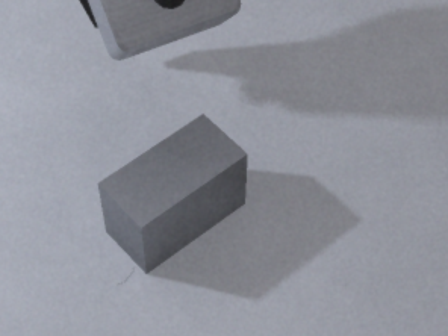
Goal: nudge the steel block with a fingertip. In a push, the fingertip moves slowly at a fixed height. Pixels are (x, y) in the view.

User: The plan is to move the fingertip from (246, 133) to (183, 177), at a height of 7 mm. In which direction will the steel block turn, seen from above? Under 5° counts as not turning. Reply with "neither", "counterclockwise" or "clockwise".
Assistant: counterclockwise
